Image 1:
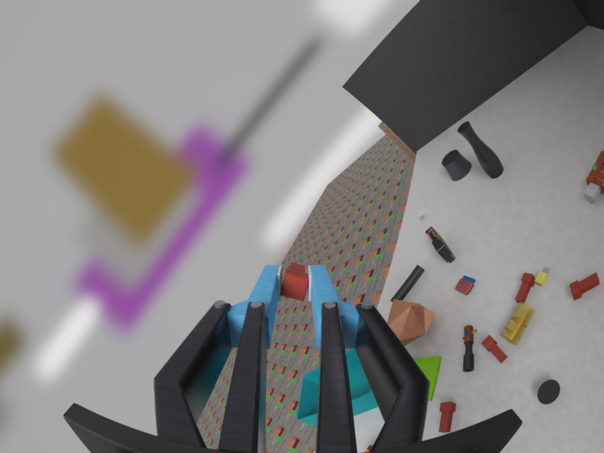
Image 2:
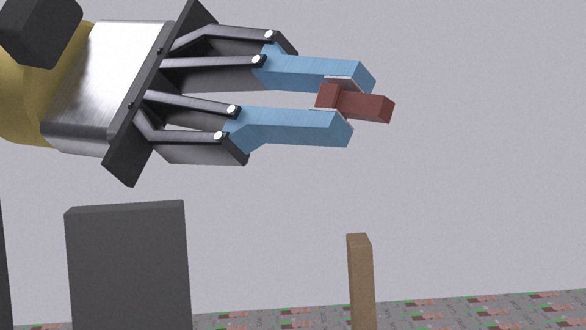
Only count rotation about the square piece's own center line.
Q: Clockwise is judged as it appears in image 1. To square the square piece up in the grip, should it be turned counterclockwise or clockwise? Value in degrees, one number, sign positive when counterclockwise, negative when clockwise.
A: 14
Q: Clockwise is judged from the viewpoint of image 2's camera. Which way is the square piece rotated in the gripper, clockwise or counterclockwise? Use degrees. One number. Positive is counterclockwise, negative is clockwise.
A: 14
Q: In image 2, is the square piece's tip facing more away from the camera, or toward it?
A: toward
